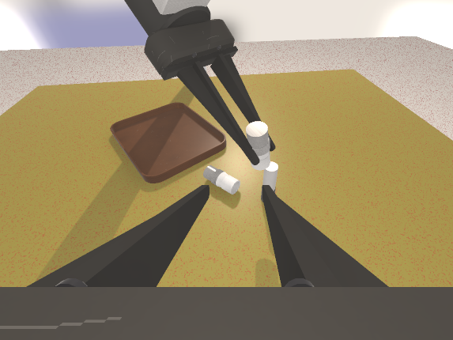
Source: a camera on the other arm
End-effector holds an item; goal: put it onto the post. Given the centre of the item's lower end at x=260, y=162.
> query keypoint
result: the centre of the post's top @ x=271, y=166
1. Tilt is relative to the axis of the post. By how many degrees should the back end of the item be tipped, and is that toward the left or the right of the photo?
6.0°, toward the right.
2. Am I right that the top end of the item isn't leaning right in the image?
Yes
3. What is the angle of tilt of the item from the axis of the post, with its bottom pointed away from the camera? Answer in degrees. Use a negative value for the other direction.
+10.2
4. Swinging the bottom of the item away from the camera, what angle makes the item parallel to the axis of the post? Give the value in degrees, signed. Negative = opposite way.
-10.2
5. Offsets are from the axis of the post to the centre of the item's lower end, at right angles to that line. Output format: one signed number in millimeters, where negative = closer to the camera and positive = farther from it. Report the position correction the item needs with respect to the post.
8.1
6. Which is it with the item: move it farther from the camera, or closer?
Move it farther from the camera, 8.1 mm.
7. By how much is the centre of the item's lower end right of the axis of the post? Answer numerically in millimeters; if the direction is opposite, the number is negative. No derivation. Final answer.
-14.6
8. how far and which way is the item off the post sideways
14.6 mm left
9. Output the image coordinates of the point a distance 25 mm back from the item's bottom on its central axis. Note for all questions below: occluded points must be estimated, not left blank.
x=259, y=149
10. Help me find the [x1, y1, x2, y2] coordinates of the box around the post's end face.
[264, 161, 278, 171]
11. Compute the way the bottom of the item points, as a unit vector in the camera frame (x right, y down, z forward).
[0.12, 0.59, 0.80]
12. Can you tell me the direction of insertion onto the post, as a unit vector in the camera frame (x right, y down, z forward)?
[-0.01, 0.71, 0.70]
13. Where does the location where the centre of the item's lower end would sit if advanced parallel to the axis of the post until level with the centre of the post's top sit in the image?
x=260, y=169
